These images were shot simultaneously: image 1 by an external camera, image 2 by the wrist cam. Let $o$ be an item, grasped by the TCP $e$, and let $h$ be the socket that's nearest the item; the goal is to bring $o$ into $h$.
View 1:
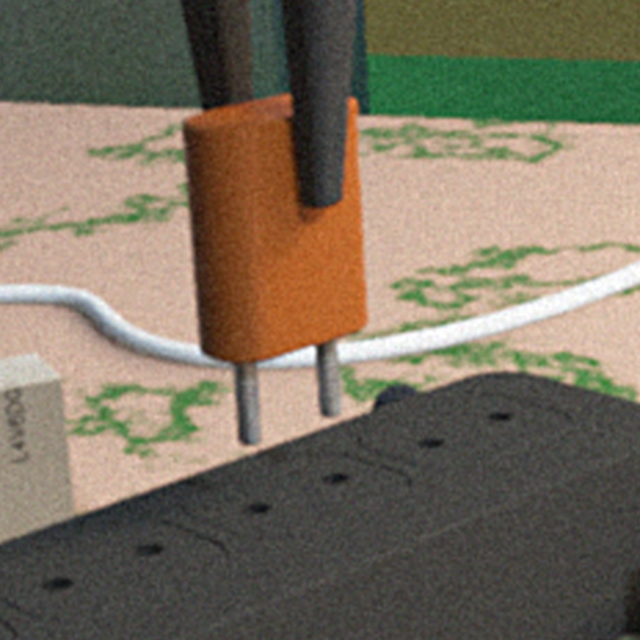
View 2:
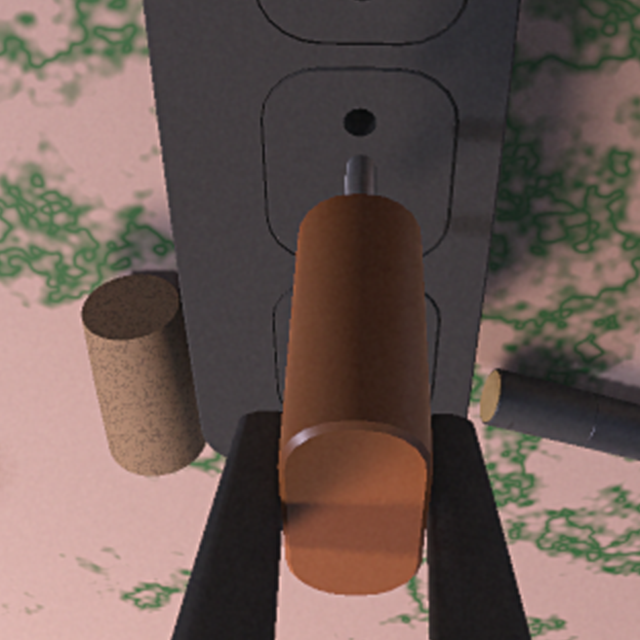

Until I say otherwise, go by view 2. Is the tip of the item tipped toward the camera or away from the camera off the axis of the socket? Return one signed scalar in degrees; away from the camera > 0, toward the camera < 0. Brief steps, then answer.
If it were straight, the item would be seen about 36° from end-on
It's seen about 36° from end-on
Its tail end leans 36 - 36 = 0°
Final answer: 0

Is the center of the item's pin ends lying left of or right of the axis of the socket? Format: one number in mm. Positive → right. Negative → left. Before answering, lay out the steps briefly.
Tip at x=360, y=215, socket at x=359, y=171
Gap along the axis ≈ 12.4 mm
Pushed straight in, it lands at x=361, y=171
Its miss has a component of 2.0 px right
Scale that way ≈ 6.08 px/mm
Offset = 2.0 / 6.08 = 0.3 mm
Final answer: 0.3

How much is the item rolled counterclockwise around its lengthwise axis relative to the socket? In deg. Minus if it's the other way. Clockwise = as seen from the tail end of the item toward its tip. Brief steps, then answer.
Across its tip, its midline runs from x=346, y=215 to x=373, y=215
Matched to the socket, that would run from x=346, y=215 to x=373, y=215
So it's rolled about 0°
Final answer: 0
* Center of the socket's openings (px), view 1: x=296, y=493
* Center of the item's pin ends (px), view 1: x=291, y=429
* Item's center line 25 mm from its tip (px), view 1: x=282, y=295
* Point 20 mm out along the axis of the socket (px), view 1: x=289, y=389
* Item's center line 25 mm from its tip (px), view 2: x=358, y=323
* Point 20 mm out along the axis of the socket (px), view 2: x=357, y=245
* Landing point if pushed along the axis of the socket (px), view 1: x=295, y=493
